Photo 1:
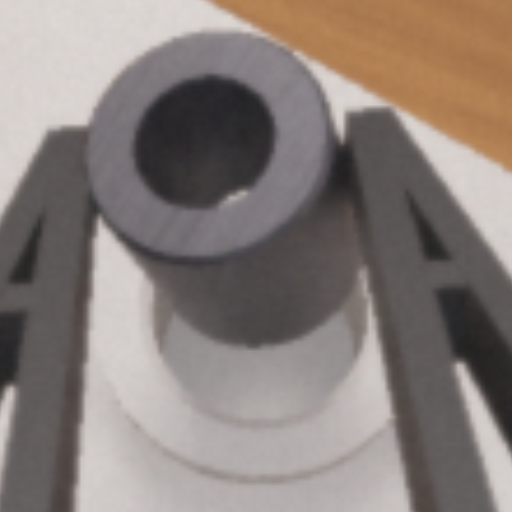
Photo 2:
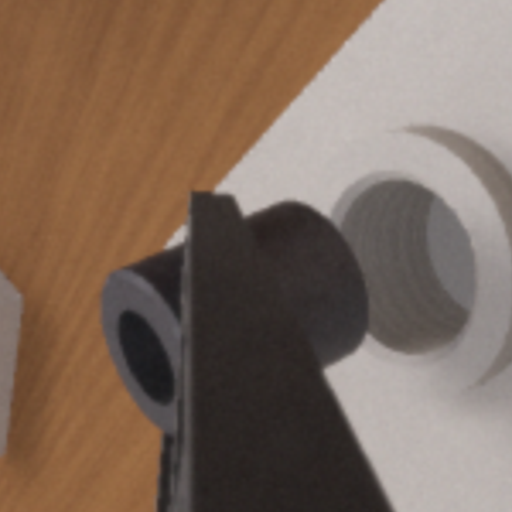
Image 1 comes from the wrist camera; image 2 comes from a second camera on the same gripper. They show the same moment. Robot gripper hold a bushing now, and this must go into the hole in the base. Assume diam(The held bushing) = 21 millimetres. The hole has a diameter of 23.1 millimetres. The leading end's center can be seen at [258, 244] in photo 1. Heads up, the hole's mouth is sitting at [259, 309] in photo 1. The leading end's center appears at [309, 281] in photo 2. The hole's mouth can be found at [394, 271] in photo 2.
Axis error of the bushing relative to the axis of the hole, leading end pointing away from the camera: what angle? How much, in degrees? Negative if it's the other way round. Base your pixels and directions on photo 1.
-1.2
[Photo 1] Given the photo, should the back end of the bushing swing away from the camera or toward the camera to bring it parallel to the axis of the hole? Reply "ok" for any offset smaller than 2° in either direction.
ok
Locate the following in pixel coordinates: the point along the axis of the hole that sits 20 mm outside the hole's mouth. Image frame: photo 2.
[279, 306]
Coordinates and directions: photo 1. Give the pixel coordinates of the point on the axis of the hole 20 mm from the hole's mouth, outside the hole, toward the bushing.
[260, 248]
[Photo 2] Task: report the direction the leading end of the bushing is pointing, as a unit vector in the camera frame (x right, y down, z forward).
[0.83, -0.40, 0.39]
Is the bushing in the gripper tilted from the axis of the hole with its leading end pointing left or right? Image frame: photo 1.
Right
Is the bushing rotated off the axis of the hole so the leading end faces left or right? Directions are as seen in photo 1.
Right
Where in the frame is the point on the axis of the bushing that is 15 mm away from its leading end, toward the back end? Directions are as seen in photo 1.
[227, 185]
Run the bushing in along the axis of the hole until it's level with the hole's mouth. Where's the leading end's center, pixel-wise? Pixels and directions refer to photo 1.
[258, 282]
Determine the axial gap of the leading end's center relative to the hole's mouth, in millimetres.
12.4 mm
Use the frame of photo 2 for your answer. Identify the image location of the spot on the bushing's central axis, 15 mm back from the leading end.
[211, 327]
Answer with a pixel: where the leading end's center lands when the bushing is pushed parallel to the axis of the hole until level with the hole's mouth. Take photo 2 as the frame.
[377, 261]
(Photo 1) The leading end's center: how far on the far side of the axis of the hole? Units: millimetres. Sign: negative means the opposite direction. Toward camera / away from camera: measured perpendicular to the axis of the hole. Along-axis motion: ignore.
3.0
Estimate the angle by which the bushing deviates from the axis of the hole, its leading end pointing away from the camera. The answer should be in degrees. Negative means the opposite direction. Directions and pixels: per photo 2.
-8.2
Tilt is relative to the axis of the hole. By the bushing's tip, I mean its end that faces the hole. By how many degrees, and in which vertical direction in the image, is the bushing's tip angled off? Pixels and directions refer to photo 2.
7.1° up
